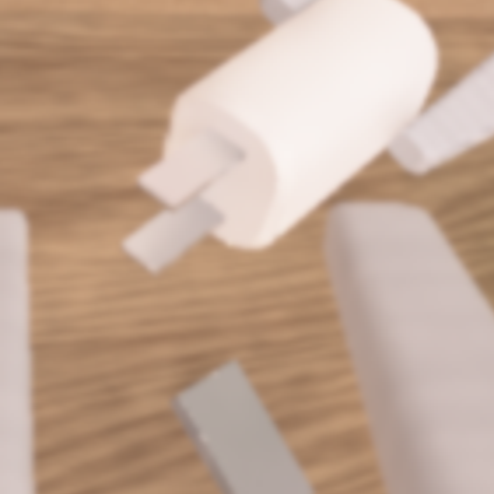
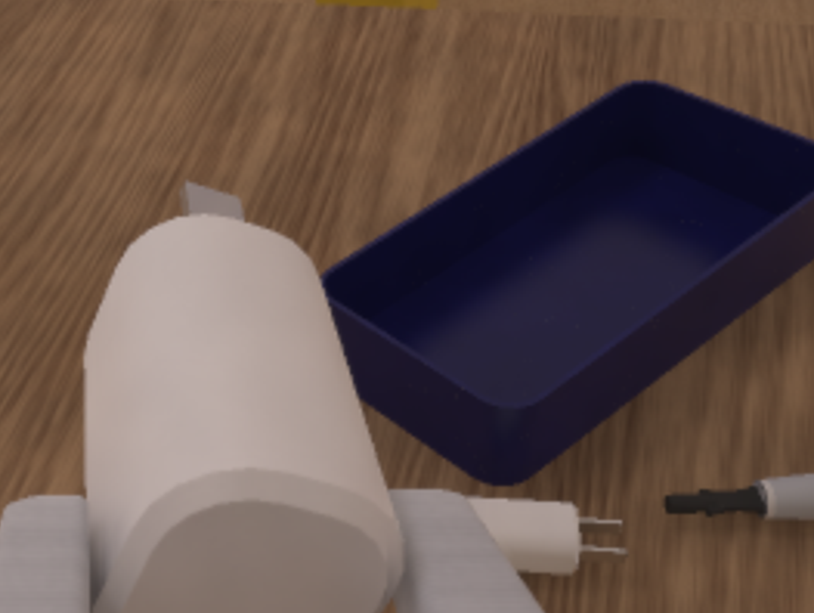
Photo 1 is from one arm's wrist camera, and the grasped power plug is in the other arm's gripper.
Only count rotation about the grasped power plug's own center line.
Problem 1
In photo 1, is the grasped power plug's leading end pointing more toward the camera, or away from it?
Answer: Toward
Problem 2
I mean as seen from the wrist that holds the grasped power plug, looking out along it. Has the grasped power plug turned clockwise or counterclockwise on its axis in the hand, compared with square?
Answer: Clockwise
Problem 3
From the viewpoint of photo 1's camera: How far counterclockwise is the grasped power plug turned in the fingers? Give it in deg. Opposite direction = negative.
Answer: 20
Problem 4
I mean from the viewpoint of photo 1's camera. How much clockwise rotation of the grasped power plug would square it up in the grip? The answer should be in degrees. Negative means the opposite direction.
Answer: 20
